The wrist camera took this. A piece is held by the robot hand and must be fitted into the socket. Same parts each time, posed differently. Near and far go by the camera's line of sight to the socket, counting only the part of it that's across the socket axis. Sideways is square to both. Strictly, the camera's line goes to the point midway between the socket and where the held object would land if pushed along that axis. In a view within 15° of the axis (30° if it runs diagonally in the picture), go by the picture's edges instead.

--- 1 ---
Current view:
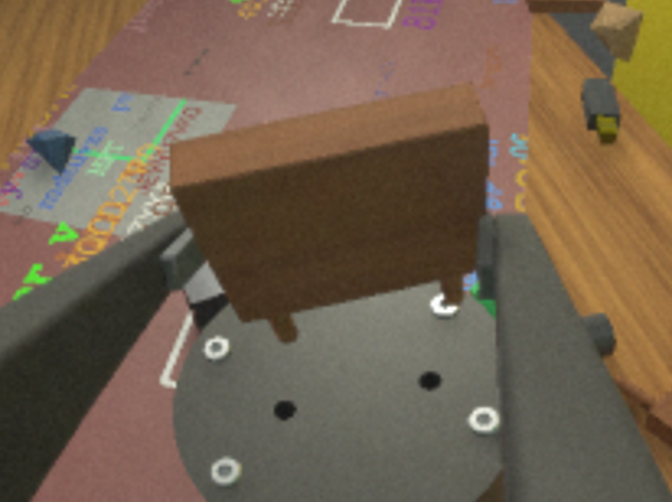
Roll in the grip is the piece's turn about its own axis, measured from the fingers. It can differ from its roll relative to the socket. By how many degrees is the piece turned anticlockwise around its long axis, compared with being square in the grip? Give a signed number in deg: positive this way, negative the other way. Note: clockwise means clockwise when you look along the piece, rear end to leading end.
16
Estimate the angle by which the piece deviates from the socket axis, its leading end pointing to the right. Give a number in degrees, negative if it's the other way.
2

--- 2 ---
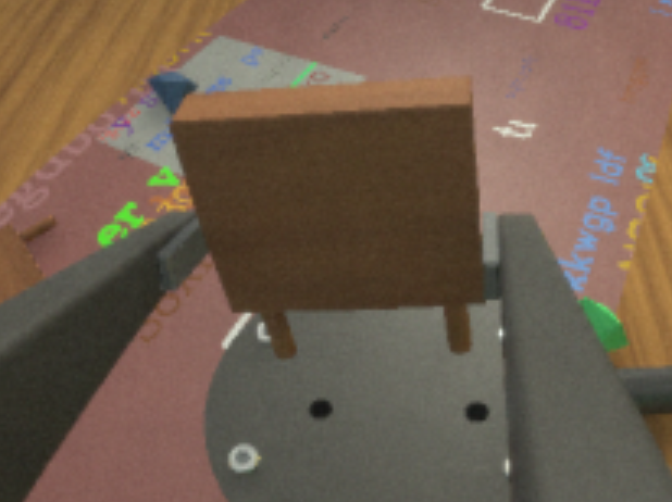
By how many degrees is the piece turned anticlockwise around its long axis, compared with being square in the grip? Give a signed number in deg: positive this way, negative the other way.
2
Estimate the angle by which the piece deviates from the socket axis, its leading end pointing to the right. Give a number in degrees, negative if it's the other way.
1

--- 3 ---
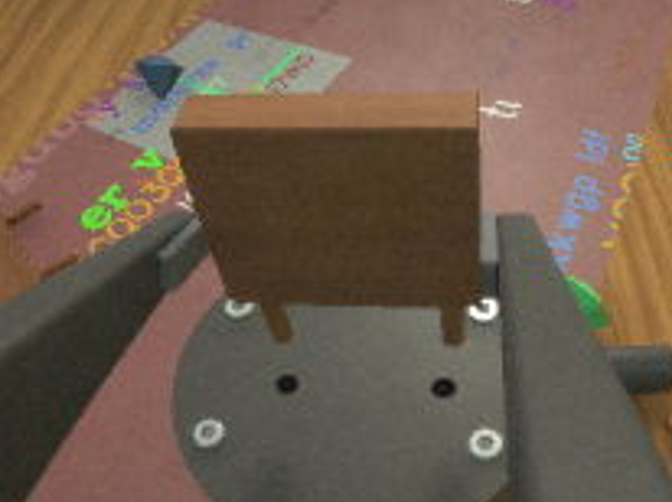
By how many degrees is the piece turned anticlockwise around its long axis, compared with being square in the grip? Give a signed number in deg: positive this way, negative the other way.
0
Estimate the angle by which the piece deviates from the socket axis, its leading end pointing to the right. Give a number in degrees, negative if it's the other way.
-1
